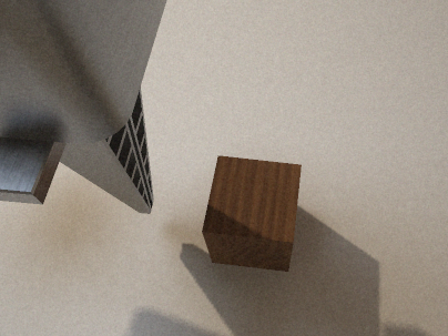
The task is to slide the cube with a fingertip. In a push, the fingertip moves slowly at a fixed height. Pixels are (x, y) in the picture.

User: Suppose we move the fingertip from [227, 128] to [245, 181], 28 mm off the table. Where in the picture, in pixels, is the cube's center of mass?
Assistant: [254, 216]

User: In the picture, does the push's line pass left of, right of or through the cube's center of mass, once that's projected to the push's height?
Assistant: Through it

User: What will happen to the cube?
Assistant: It slides along with almost no turn.
